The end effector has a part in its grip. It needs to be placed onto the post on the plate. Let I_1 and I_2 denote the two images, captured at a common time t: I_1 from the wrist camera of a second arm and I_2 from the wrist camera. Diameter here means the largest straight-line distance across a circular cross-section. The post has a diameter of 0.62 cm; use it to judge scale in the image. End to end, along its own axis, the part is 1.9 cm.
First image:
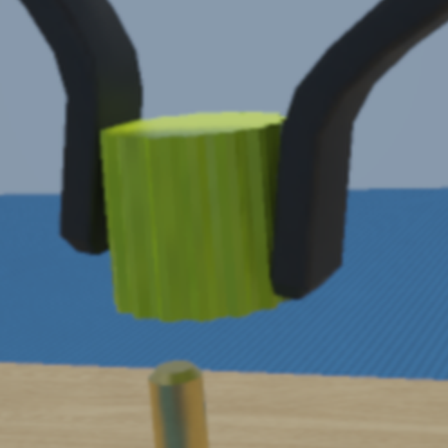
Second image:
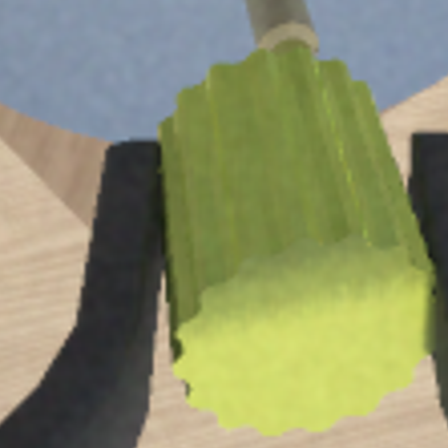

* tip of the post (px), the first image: [174, 366]
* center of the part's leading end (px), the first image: [207, 296]
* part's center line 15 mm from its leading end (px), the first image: [197, 163]
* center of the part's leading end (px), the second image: [268, 138]
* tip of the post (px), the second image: [290, 55]
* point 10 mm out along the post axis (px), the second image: [312, 132]
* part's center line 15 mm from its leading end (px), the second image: [300, 285]
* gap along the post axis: 7 mm
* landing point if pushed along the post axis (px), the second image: [254, 81]
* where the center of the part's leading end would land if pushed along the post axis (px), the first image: [213, 361]
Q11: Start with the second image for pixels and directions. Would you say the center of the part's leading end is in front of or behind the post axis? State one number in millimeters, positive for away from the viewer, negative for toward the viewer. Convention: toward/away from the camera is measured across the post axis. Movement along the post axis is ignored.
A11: 2
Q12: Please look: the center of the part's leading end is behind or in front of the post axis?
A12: behind
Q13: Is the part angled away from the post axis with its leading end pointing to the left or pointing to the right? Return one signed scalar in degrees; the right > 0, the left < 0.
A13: 1
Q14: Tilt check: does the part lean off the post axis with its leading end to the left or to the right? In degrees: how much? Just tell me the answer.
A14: right, 1°
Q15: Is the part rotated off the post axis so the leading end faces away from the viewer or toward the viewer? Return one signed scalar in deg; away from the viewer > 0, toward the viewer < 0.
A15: -1
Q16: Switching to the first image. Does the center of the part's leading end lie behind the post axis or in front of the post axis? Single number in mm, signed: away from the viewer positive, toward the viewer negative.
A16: 0
